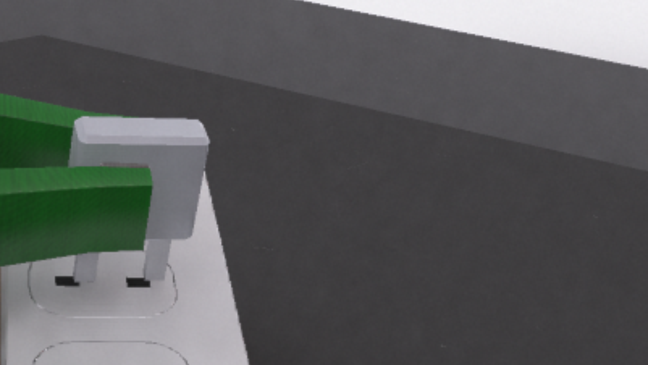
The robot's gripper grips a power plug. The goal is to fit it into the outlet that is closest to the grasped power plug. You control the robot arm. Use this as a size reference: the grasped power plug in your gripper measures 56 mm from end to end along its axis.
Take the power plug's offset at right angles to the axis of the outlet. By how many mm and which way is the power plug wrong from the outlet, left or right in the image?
5 mm right
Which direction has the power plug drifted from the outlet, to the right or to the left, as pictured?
It has drifted to the right.
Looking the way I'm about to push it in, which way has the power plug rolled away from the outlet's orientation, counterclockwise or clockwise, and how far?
Counterclockwise, 5°.
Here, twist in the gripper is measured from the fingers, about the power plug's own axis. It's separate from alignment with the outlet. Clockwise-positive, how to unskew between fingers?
+5°
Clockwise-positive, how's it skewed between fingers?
-5°
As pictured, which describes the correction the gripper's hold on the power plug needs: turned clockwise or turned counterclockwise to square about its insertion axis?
It needs to be turned clockwise.
